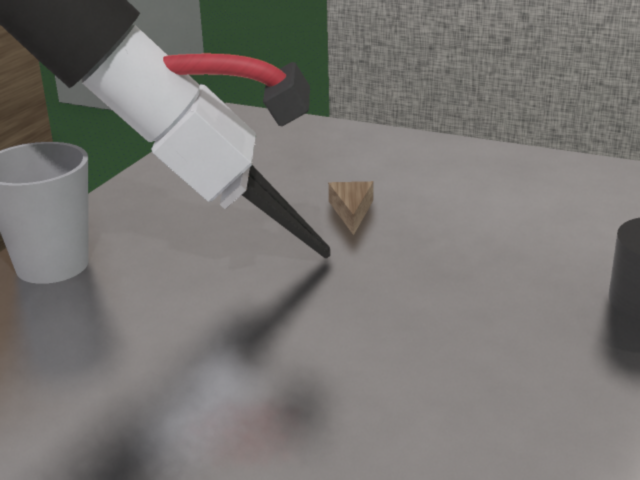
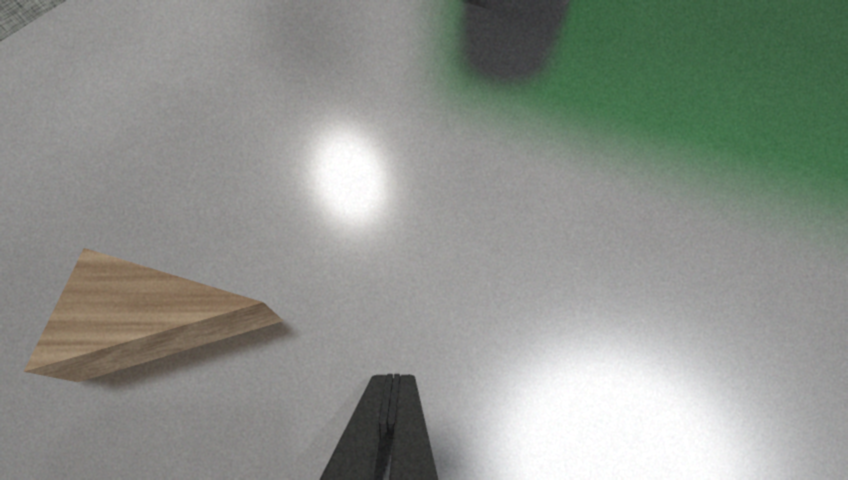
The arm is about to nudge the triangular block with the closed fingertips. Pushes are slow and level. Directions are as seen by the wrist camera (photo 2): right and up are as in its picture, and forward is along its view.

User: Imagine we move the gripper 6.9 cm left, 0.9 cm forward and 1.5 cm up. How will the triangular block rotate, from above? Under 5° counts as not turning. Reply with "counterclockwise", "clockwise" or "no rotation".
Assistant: counterclockwise

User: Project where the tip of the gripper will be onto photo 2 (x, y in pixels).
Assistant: [187, 326]
